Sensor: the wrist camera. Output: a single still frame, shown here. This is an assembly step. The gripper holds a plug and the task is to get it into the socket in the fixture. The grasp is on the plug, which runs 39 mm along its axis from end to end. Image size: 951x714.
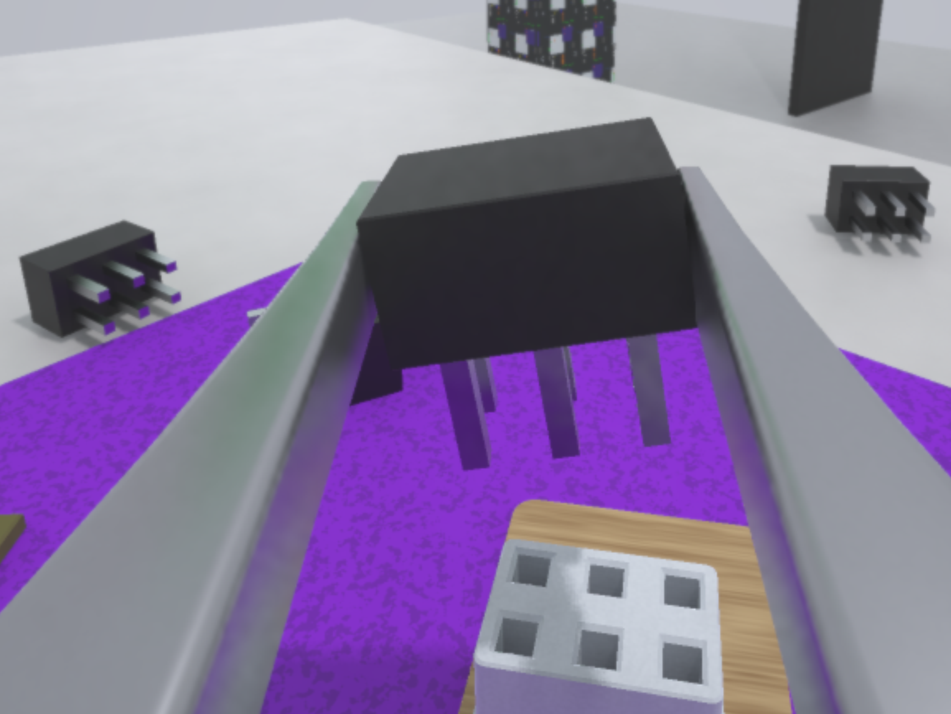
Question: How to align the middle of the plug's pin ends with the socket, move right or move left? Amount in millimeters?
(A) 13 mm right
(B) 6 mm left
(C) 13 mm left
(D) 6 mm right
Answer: D

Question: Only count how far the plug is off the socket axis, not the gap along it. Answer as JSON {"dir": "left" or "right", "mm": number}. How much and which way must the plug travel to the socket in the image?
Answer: {"dir": "right", "mm": 6}

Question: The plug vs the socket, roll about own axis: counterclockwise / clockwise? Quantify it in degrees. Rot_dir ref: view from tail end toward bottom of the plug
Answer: Counterclockwise, 9.2°
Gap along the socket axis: 33 mm

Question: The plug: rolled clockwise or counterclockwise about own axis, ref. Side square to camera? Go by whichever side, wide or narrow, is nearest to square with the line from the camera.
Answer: Clockwise
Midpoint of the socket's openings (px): x=602, y=609
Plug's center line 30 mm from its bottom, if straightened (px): x=567, y=223

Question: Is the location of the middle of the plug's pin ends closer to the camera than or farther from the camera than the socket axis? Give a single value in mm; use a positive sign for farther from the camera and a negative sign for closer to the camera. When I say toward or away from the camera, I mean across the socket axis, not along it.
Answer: 1
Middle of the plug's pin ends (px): x=565, y=420

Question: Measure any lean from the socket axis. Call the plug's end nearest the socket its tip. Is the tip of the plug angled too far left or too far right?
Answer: Too far right

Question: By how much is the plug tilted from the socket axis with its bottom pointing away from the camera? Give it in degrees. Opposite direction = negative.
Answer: -1.0
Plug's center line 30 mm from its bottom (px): x=530, y=223
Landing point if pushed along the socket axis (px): x=563, y=604
